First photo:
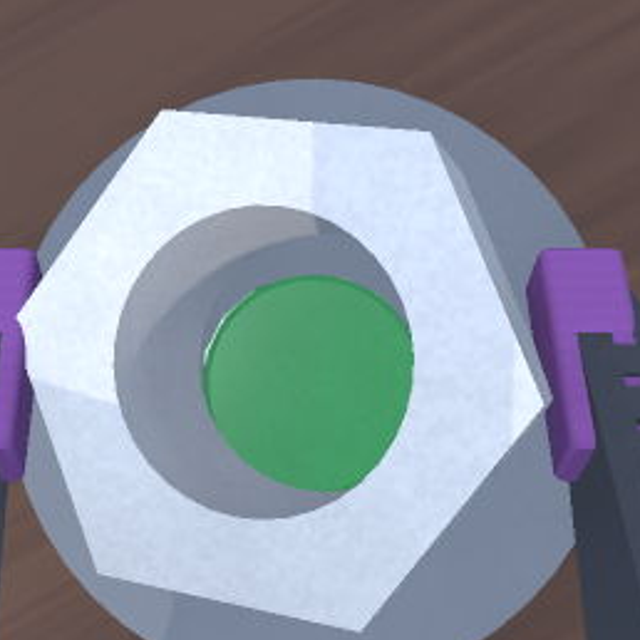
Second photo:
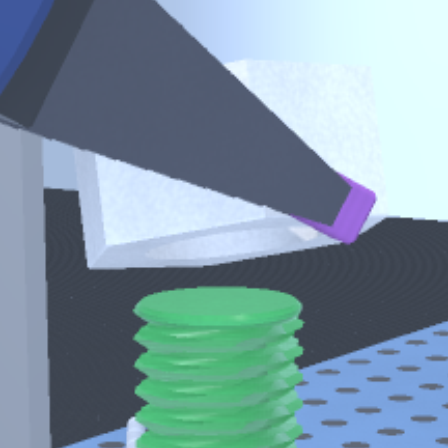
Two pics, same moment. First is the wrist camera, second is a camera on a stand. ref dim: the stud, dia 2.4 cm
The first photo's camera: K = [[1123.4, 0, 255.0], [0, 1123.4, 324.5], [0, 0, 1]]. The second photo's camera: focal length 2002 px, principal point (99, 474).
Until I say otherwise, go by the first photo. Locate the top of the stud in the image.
(314, 385)
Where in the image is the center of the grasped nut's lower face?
(320, 362)
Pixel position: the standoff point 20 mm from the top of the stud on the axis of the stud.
(326, 385)
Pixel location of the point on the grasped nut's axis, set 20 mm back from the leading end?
(258, 361)
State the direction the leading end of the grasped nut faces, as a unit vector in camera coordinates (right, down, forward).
[0.30, 0.03, 0.95]
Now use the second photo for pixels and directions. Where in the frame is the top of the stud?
(218, 300)
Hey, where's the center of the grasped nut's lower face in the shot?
(233, 243)
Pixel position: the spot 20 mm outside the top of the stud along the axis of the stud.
(217, 156)
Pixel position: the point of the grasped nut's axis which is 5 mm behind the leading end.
(229, 208)
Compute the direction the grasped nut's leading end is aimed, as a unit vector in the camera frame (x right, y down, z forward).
[0.12, 0.99, -0.02]
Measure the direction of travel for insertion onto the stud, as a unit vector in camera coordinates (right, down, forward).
[0.02, 0.96, 0.27]
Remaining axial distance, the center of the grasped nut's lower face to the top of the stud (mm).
8 mm
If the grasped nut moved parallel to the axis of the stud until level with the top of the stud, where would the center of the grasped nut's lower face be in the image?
(234, 299)
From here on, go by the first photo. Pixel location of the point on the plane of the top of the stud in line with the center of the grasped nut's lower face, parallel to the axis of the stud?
(316, 363)
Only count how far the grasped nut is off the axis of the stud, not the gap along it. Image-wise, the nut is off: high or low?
High
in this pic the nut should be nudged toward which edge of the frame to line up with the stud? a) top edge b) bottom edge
b
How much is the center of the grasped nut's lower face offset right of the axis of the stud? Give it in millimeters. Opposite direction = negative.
0
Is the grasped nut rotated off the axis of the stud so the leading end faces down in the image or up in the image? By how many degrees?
Up, 1.0°
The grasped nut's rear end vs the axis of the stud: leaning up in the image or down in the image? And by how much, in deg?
Down, 1.0°
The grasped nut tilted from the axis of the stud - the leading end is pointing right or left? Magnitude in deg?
Right, 17.5°
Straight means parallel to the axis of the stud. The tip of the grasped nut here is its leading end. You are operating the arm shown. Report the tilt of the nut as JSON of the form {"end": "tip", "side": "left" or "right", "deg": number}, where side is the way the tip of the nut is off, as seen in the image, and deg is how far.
{"end": "tip", "side": "right", "deg": 17.5}
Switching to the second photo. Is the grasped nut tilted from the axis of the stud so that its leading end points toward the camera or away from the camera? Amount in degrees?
Toward, 16.2°
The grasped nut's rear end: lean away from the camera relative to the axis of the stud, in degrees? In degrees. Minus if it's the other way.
16.2
